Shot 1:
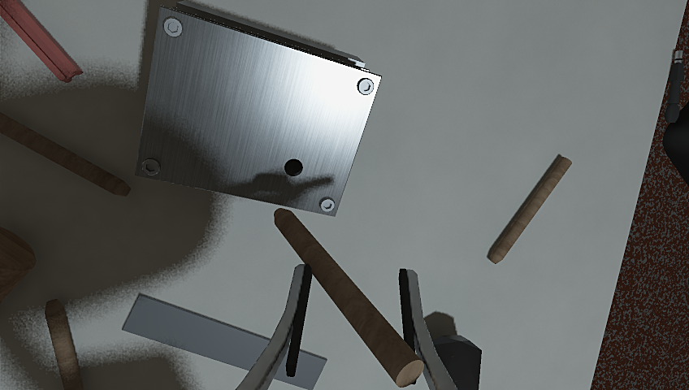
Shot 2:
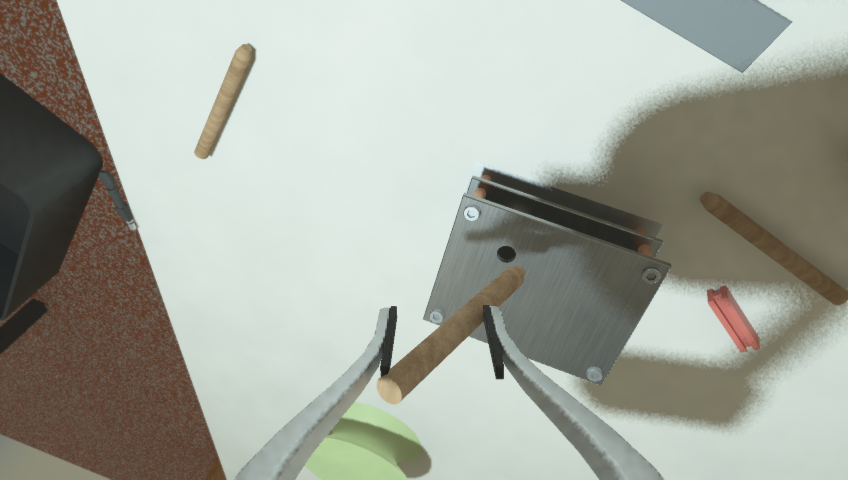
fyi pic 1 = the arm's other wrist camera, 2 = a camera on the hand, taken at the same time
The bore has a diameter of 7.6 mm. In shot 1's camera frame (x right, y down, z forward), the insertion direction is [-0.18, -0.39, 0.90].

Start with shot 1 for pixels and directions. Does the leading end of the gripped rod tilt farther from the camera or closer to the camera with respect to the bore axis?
closer
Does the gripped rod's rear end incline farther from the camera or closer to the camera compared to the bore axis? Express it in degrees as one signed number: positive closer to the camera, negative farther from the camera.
-6
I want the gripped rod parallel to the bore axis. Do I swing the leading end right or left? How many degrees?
18 deg right
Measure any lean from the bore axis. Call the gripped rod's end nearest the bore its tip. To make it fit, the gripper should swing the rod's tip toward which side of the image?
Right
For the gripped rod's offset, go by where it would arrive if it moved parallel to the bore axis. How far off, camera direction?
7 mm too far from the camera.
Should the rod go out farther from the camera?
No
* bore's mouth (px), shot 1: [293, 167]
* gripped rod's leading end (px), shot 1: [279, 213]
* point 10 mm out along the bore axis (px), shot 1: [295, 176]
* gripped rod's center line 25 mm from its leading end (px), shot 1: [309, 249]
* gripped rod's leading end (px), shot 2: [519, 272]
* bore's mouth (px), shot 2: [506, 254]
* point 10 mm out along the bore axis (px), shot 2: [503, 266]
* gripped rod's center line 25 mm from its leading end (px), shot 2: [486, 301]
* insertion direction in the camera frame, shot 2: [0.24, -0.44, 0.86]
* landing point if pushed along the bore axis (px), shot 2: [525, 238]
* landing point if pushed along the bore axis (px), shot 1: [277, 185]
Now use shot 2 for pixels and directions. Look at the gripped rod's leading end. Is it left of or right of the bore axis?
right
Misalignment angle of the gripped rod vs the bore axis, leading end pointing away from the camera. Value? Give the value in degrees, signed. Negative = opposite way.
+1
